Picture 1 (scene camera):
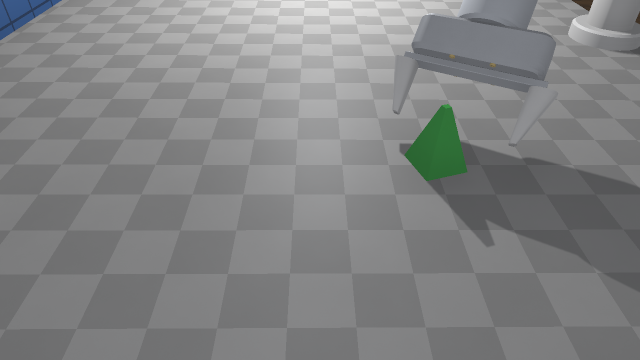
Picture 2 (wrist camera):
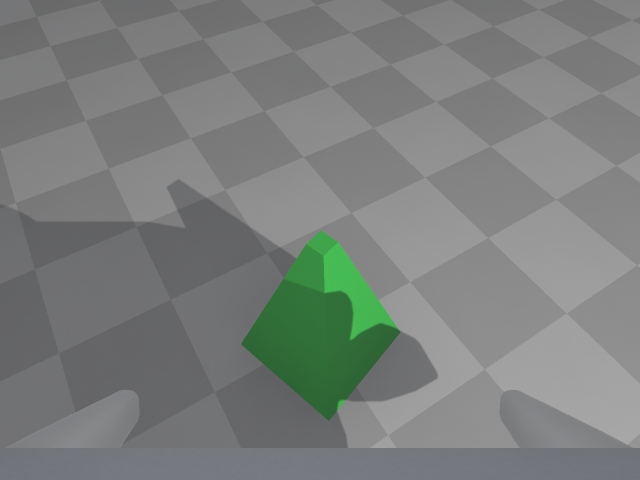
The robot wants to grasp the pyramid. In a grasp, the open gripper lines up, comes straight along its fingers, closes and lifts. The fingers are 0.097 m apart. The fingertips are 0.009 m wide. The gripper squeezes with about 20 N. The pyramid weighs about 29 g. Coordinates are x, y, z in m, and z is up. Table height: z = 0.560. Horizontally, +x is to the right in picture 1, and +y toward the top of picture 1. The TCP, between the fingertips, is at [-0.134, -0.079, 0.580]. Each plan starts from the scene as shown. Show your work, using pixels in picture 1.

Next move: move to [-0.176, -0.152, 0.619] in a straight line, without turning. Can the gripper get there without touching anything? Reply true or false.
Path of the gripper's tip: [450, 128] to [424, 135]
Height above the table: 0.020 m to 0.059 m
Nothing is in the way.
Answer: true

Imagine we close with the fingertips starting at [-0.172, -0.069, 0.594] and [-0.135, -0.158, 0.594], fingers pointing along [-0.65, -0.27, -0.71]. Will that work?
Open fingertips: [406, 108] and [479, 170]
Their height above the table: 0.034 m
Way in: clear.
The fingers overlap it by 0.021 m from their tips.
Width at the pads: 0.018 m
Once gripped, the pads press on it about 15° from head-on.
Weight: about 29 g
Center of mass: [438, 148]
The pads can hold that.
Answer: Yes

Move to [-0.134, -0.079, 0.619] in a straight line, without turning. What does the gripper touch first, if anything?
Path of the gripper's tip: [450, 128] to [459, 87]
Height above the table: 0.020 m to 0.059 m
Nothing is in the way.
Answer: Nothing

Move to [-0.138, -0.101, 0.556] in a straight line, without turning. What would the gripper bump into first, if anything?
Path of the gripper's tip: [450, 128] to [446, 166]
Height above the table: 0.020 m to -0.004 m
After 0.025 m, a finger hits the table at [510, 175].
Answer: The table

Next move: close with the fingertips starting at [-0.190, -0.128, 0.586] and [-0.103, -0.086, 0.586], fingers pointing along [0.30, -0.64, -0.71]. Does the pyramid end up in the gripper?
Open fingertips: [393, 154] and [490, 127]
Their height above the table: 0.026 m
Way in: clear.
The fingers overlap it by 0.020 m from their tips.
Width at the pads: 0.023 m
Once gripped, the pads press on it about 20° from head-on.
Weight: about 29 g
Center of mass: [438, 148]
The pads can hold that.
Answer: Yes

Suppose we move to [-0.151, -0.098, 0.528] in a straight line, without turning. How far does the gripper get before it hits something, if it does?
Path of the gripper's tip: [450, 128] to [425, 189]
Height above the table: 0.020 m to -0.032 m
After 0.021 m, a finger hits the table at [502, 168].
Answer: About 0.021 m

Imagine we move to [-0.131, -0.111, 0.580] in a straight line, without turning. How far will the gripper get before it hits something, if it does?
Path of the gripper's tip: [450, 128] to [463, 149]
Height above the table: 0.020 m to 0.020 m
Nothing is in the way.
Answer: All the way

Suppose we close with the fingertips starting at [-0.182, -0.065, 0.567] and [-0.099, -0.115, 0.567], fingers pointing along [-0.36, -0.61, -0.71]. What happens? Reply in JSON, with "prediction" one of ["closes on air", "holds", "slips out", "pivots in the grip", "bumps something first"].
Open fingertips: [391, 131] and [500, 164]
Their height above the table: 0.007 m
Way in: clear.
The fingers overlap it by 0.010 m from their tips.
They meet a corner or a slope.
That's too steep for friction to hold.
Answer: {"prediction": "slips out"}
